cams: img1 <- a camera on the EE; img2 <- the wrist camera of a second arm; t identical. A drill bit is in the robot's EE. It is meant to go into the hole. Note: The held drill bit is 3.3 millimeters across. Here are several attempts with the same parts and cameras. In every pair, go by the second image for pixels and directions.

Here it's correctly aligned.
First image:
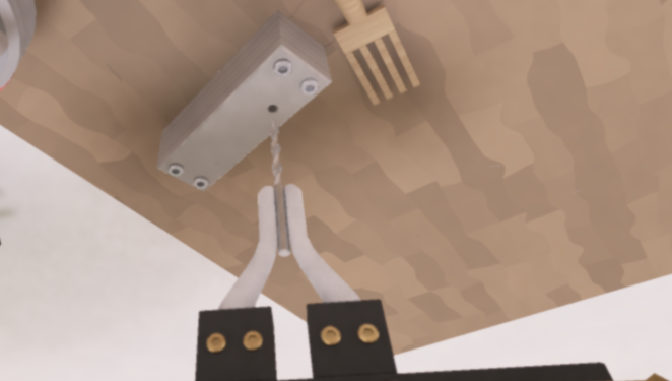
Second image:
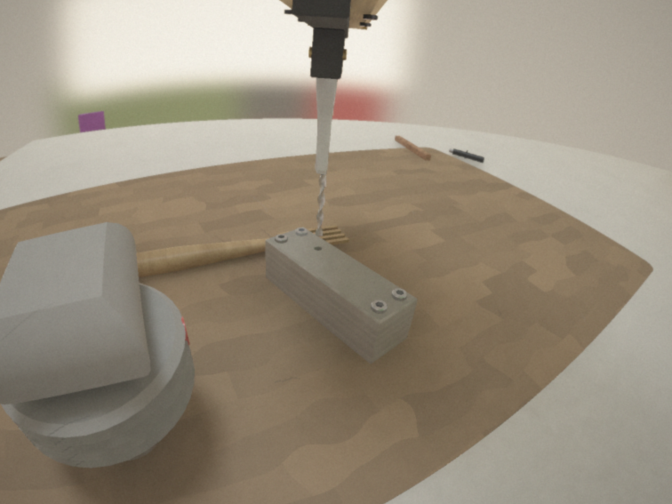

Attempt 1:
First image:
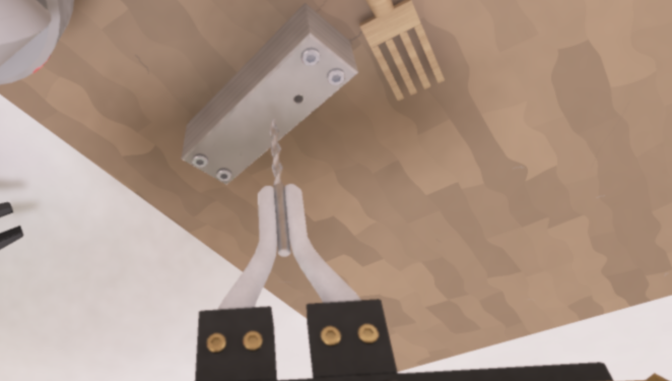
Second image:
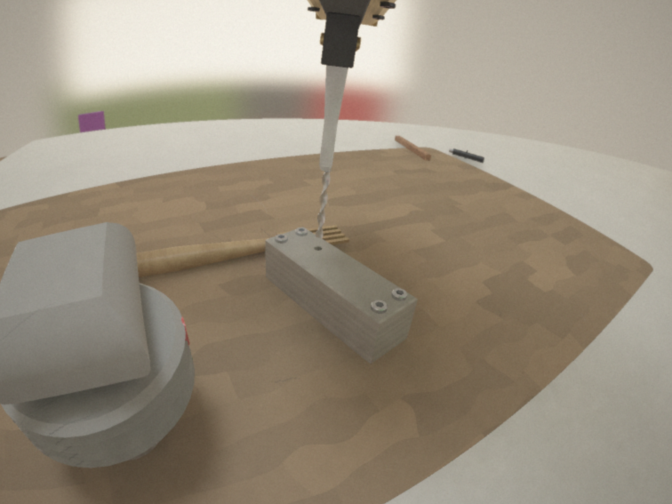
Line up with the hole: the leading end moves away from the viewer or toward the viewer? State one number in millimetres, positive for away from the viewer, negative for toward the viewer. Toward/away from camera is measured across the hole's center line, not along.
9.2
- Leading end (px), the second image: (318, 236)
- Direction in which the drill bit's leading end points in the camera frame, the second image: [-0.12, 0.85, 0.51]

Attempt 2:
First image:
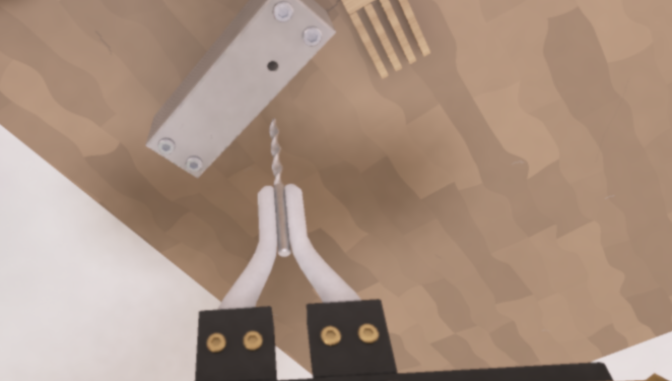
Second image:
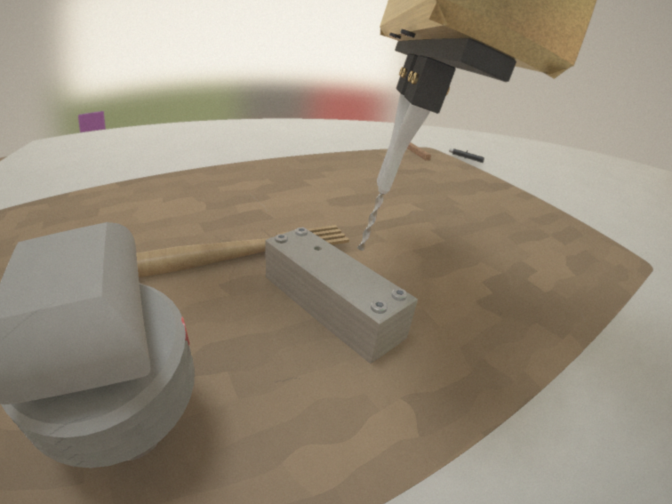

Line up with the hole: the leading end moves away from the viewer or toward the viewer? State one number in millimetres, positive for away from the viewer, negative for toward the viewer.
0.7
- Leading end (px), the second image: (360, 249)
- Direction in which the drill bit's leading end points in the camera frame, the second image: [-0.27, 0.80, 0.54]

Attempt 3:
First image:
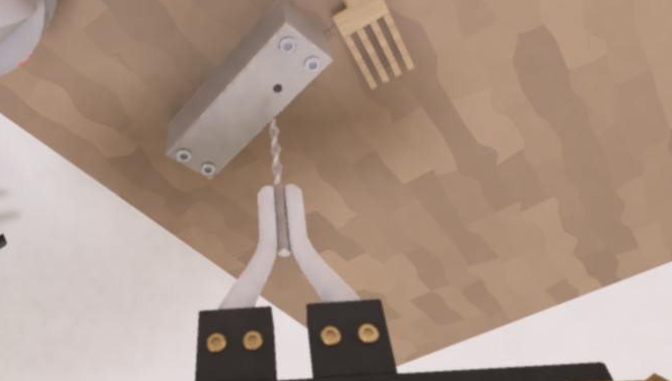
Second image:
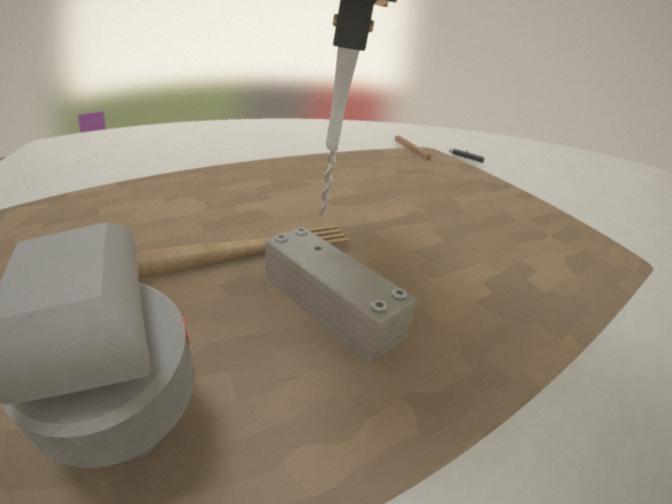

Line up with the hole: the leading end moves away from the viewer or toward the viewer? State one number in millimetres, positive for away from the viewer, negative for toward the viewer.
3.4
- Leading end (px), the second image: (322, 214)
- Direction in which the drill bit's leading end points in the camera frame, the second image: [-0.15, 0.81, 0.57]

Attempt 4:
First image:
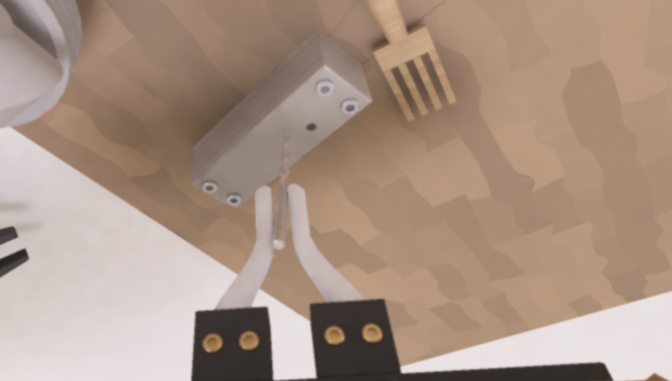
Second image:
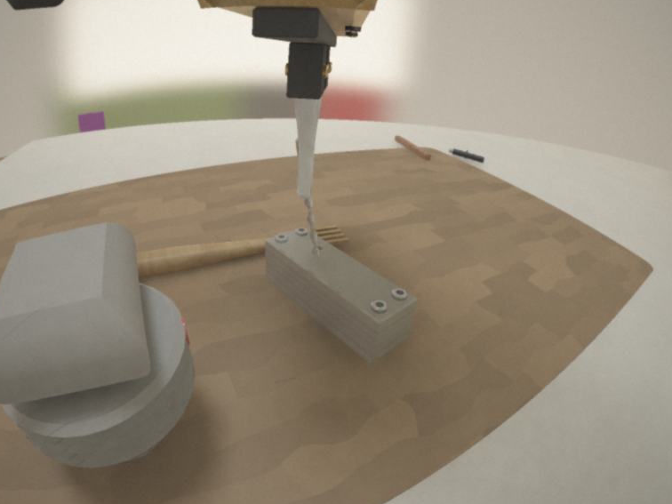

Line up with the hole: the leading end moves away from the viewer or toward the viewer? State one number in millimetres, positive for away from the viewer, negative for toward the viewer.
8.2
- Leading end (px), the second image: (315, 253)
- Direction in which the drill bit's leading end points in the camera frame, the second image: [0.10, 0.78, 0.62]

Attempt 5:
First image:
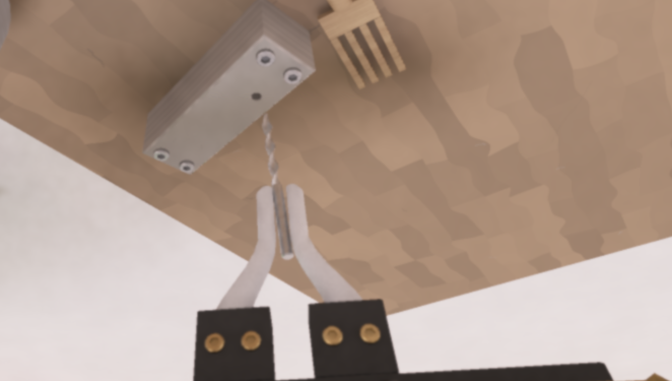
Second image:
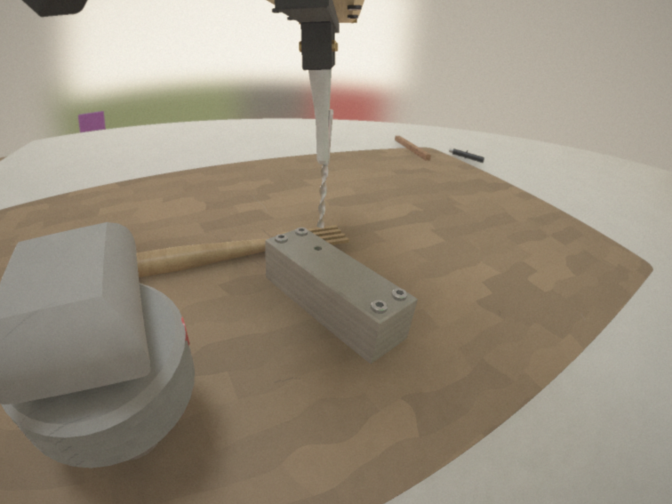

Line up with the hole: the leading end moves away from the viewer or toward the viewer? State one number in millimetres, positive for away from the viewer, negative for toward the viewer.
-2.8
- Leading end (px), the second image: (320, 227)
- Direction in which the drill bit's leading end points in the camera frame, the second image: [-0.07, 0.88, 0.48]
